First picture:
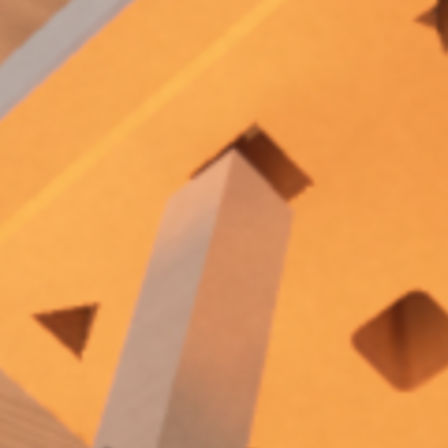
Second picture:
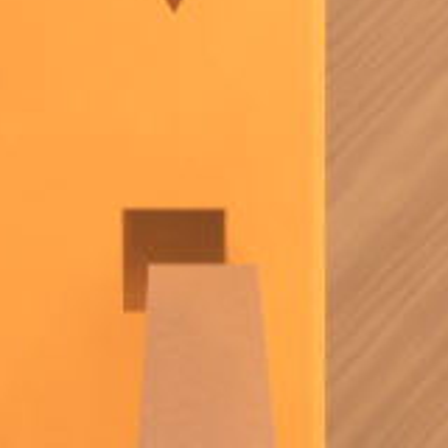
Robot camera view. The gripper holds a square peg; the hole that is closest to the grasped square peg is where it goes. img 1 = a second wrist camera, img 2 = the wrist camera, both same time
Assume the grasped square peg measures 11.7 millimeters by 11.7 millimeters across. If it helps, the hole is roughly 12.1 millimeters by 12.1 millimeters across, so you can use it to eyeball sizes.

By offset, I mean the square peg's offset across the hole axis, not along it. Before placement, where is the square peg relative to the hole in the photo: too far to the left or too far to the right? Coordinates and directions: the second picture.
It's too far to the right.
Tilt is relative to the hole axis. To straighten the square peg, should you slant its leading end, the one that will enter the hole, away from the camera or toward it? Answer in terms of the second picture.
toward
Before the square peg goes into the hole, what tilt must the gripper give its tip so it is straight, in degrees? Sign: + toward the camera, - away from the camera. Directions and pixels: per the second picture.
+8°
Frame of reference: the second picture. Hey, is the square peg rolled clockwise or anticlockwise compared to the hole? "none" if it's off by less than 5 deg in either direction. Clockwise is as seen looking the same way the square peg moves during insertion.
none
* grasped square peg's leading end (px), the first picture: (230, 204)
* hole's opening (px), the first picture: (251, 180)
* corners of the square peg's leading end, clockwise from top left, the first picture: (167, 198), (234, 148), (294, 211), (228, 257)
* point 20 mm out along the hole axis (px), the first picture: (250, 251)
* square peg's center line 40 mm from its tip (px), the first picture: (183, 393)
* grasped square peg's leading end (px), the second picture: (203, 322)
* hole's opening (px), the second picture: (173, 261)
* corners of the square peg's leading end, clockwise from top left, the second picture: (149, 264), (257, 263), (257, 381), (148, 382)
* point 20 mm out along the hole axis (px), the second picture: (168, 378)
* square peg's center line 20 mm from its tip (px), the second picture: (204, 428)
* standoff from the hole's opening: 11.7 mm
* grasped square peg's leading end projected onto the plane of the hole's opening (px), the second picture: (203, 258)
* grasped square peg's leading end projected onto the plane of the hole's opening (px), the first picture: (232, 164)
